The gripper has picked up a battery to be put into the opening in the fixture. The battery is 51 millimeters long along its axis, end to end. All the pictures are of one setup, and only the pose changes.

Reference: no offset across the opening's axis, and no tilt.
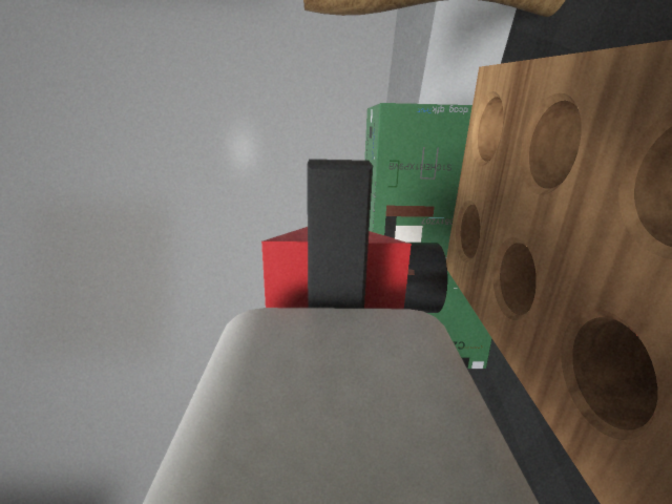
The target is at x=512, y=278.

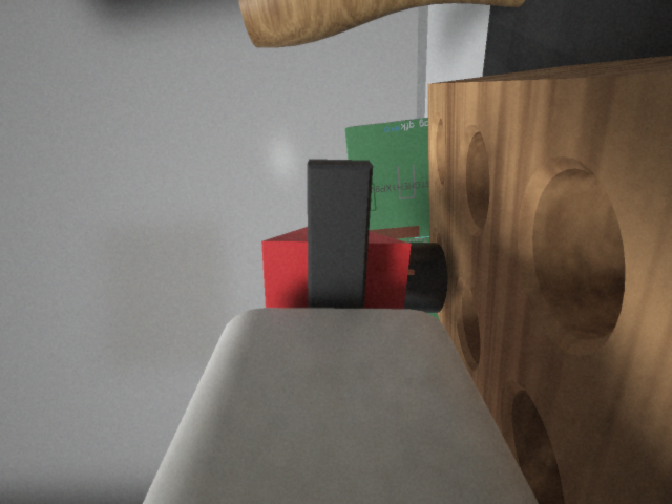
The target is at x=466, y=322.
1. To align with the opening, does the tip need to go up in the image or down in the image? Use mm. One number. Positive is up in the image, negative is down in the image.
-16.3

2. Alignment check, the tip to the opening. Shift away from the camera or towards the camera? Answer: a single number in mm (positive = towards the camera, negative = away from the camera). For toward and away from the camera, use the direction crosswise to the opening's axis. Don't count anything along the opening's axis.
+9.5

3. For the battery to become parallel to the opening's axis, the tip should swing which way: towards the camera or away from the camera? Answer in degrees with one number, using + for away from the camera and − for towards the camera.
-8

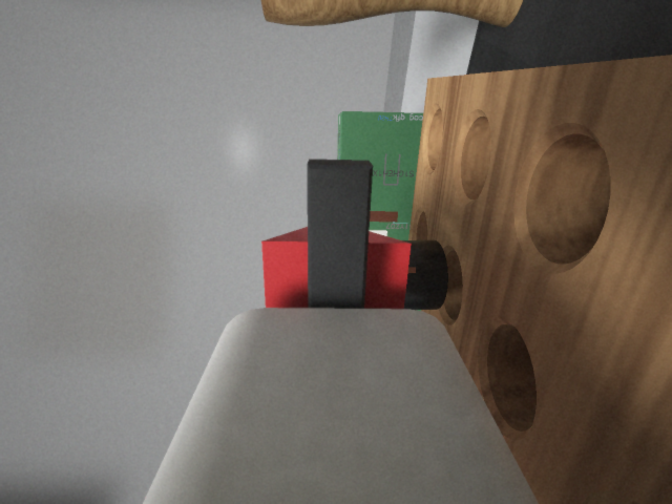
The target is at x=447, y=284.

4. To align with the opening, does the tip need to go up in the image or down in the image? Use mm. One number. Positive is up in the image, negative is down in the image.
-3.9

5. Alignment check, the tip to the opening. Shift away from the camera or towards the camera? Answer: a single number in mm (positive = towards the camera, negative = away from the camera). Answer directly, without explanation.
-3.9

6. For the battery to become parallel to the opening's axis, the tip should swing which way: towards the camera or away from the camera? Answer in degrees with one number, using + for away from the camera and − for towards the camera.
-3

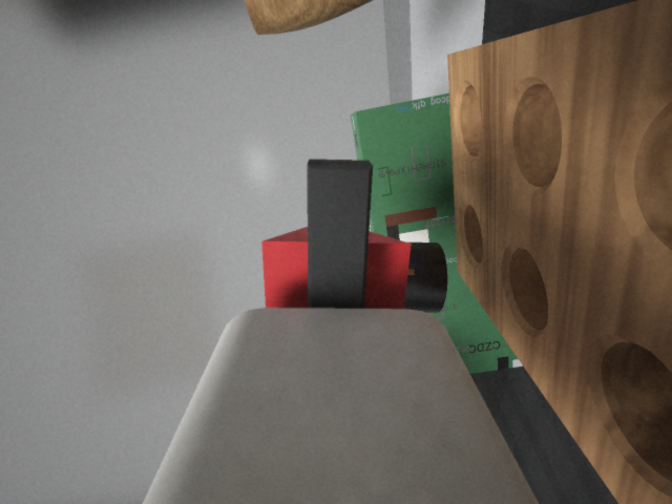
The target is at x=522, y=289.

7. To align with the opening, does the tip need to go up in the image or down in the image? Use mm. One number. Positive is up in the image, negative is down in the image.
-8.7

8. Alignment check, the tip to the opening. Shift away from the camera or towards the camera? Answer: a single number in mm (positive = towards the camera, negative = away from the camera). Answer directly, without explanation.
+13.5

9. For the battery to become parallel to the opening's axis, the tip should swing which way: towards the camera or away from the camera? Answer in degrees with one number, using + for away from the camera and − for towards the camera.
-7

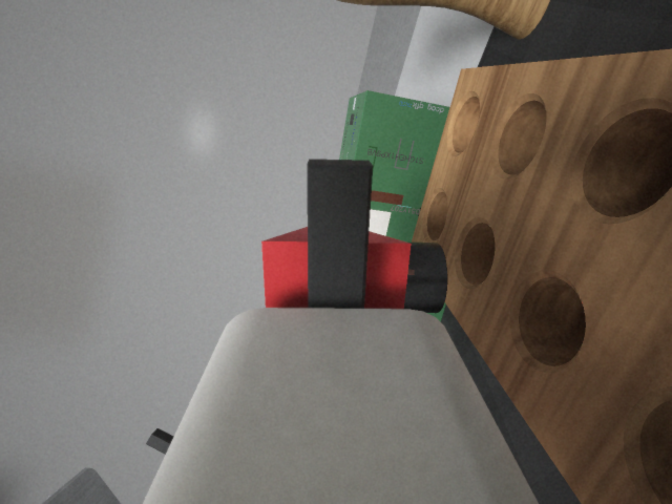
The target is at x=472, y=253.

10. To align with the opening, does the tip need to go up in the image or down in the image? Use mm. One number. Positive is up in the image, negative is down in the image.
+11.3

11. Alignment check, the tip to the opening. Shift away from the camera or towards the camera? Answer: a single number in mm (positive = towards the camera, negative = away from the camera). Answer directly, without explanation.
-16.2

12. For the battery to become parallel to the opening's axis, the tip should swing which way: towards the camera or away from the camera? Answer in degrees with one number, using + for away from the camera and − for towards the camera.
+8
